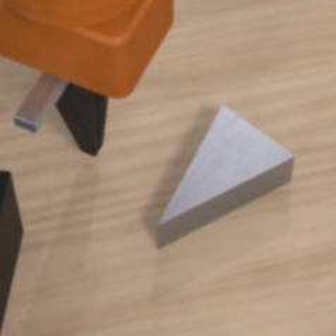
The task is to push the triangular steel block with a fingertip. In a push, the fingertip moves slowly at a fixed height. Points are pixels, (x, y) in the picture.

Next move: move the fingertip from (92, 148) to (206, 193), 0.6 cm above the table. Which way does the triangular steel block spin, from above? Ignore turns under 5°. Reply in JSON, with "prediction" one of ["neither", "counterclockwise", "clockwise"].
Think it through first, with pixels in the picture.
In the picture, it goes mostly right.
The center of mass is at (224, 173). Projected to the push's height, it's at (224, 179).
The push's line passes below the center of mass.
Pushing right, below the center of mass, turns it counterclockwise.
Answer: {"prediction": "counterclockwise"}
